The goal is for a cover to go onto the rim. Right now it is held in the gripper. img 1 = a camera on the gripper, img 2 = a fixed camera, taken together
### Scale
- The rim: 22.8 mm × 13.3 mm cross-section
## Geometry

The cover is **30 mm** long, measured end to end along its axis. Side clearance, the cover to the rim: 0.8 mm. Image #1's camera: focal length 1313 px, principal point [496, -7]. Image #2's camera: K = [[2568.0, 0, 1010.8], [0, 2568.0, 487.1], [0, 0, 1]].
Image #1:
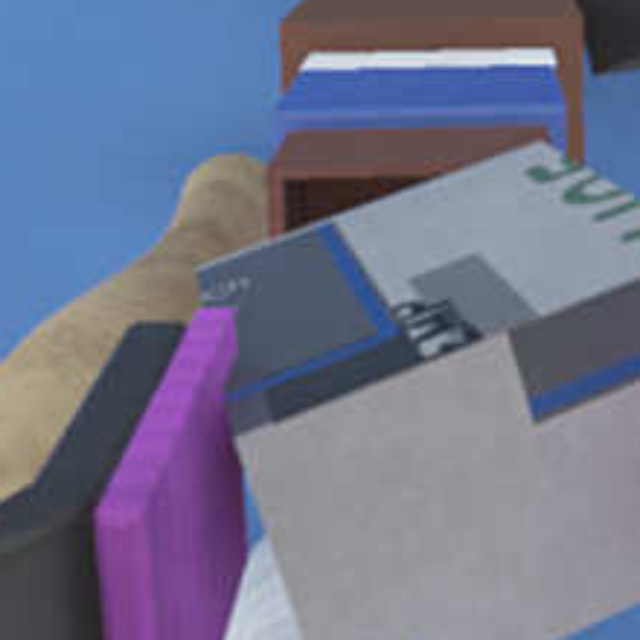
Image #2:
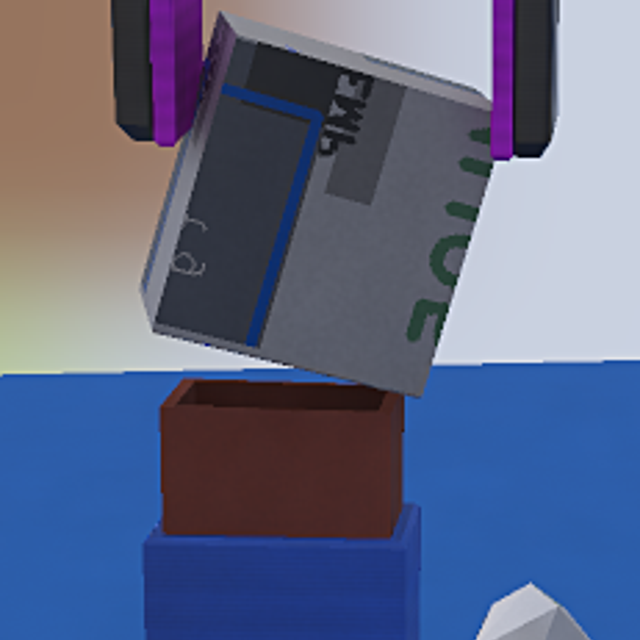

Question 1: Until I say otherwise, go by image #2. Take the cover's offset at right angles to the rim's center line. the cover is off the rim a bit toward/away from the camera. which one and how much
toward, 3 mm

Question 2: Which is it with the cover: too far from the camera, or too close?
Too close to the camera, 3 mm.

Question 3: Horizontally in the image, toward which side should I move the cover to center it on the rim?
The right.

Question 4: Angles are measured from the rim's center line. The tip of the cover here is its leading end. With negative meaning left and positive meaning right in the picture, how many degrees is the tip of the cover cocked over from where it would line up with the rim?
-16°

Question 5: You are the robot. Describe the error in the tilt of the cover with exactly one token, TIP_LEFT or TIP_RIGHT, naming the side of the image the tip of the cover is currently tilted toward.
TIP_LEFT

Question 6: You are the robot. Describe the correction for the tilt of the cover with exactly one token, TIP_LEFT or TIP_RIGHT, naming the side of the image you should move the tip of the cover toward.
TIP_RIGHT
